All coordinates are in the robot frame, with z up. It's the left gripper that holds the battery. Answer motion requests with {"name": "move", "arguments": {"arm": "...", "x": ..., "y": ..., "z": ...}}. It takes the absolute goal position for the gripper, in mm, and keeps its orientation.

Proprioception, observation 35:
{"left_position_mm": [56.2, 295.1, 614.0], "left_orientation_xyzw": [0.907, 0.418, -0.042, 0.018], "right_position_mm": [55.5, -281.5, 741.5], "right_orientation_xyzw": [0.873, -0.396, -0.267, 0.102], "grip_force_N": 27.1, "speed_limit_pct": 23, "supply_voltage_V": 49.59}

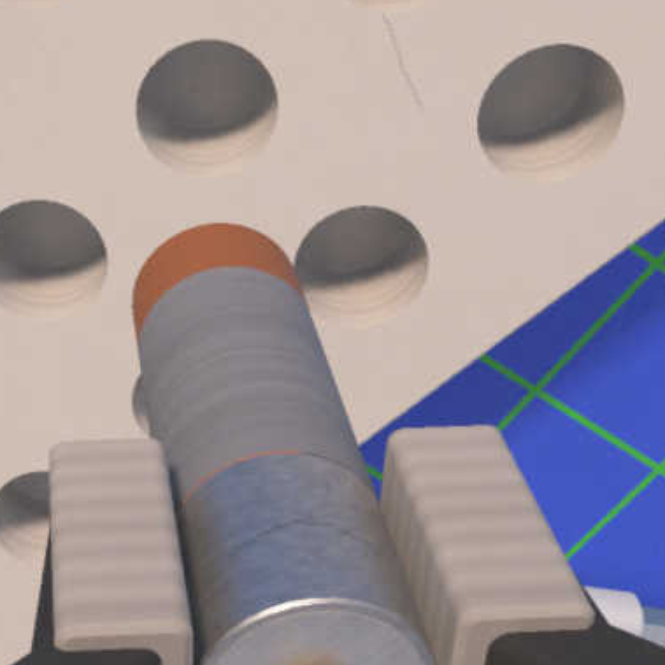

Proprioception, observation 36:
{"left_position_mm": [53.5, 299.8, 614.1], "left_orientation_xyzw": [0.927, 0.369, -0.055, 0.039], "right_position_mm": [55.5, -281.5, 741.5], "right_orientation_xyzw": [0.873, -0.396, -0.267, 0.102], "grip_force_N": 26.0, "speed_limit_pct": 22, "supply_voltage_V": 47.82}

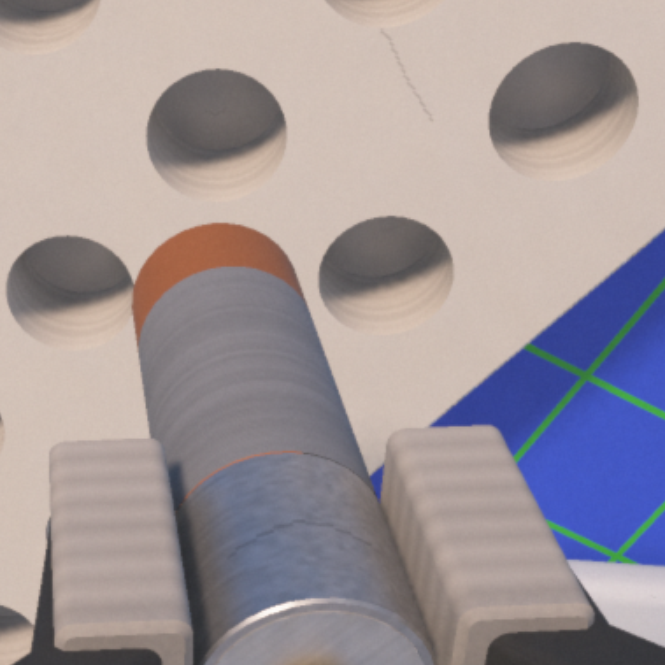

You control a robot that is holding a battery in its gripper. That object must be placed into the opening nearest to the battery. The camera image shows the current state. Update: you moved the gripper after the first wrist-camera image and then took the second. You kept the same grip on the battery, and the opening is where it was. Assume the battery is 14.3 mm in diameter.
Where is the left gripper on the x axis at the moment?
53.5
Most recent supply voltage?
47.82 V
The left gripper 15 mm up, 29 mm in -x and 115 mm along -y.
{"name": "move", "arguments": {"arm": "left", "x": 24.5, "y": 184.8, "z": 629.1}}
